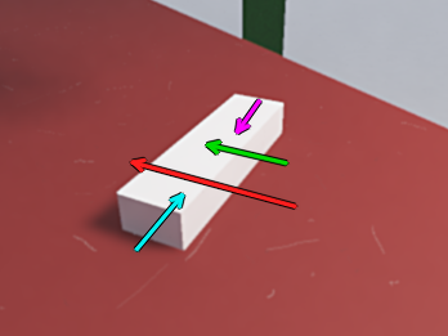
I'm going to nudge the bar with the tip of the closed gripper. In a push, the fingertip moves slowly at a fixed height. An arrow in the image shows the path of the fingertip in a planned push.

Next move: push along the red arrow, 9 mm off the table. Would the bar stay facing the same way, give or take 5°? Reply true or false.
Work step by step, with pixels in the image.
The push goes from [294, 206] to [133, 162].
In the image, it goes mostly left.
The center of mass is at [214, 157].
The push's line passes below the center of mass.
Pushing left, below the center of mass, turns it clockwise.
Answer: false
